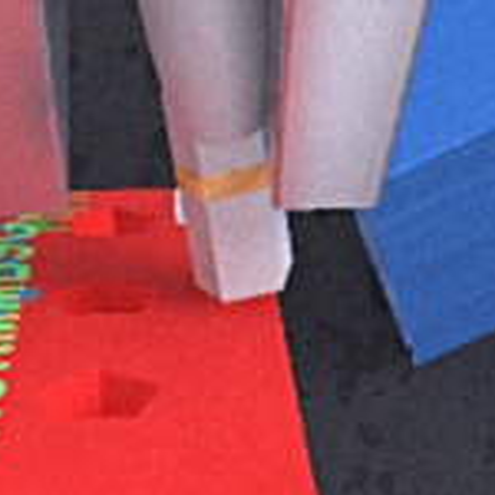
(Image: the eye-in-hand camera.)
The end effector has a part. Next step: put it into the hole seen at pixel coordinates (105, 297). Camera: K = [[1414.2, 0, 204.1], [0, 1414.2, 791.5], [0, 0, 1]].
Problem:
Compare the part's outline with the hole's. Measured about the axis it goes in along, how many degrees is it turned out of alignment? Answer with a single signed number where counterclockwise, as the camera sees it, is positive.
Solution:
+6 degrees
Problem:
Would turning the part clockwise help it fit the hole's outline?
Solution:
Yes.
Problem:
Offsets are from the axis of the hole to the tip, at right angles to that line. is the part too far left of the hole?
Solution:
no
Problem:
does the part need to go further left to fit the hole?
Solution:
yes
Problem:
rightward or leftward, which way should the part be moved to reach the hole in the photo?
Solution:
leftward
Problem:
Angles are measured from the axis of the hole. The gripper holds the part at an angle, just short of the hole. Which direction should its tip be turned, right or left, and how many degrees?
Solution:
Left, 9 degrees
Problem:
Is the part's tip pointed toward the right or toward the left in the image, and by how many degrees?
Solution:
Toward the right, 9°
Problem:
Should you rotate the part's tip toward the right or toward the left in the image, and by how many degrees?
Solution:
Toward the left, 9°
